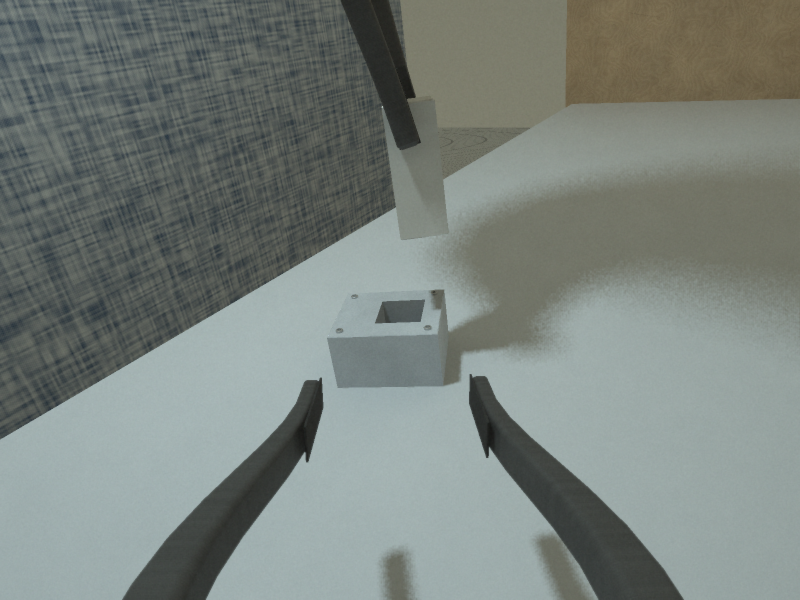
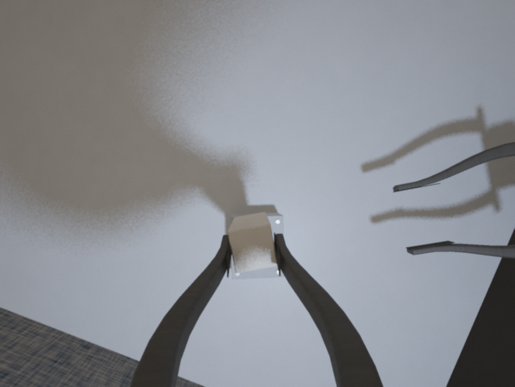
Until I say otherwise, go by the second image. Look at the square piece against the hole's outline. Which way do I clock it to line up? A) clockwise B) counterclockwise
A

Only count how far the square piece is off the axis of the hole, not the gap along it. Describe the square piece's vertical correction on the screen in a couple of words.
Move it down

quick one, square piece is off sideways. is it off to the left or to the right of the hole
to the left

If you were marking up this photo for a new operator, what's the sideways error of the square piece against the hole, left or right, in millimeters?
Left, 7.1 mm

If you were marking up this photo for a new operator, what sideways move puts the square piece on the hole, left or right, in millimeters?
Right, 7.1 mm

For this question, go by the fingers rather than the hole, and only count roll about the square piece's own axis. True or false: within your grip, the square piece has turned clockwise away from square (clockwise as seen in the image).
False

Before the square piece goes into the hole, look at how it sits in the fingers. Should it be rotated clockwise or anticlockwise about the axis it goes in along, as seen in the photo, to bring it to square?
It should be rotated clockwise.

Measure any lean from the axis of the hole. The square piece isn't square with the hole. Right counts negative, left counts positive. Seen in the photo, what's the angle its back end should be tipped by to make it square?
-4°

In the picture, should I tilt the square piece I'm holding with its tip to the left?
Yes
